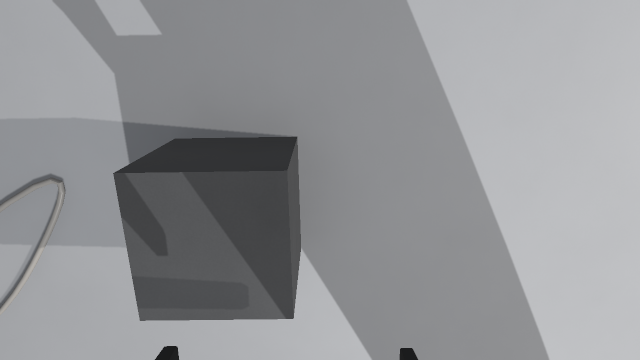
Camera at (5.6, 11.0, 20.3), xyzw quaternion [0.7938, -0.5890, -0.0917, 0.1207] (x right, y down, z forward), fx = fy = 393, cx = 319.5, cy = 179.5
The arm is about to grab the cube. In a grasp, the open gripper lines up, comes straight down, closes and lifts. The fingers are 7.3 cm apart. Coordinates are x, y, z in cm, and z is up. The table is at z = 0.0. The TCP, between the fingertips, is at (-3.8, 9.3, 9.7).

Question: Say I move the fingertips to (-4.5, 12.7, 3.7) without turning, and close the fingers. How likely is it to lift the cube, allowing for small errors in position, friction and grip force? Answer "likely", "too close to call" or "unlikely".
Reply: likely

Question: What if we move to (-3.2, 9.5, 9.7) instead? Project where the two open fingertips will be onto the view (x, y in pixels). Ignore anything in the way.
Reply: (176, 340) and (400, 342)

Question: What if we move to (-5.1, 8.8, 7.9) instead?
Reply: (199, 351) and (389, 352)

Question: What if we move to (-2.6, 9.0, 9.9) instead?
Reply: (192, 335) and (423, 337)

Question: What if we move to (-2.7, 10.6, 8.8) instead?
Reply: (156, 302) and (369, 304)

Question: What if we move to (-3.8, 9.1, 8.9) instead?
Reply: (191, 343) and (400, 345)

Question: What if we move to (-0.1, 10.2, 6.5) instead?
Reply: (200, 213) and (393, 215)
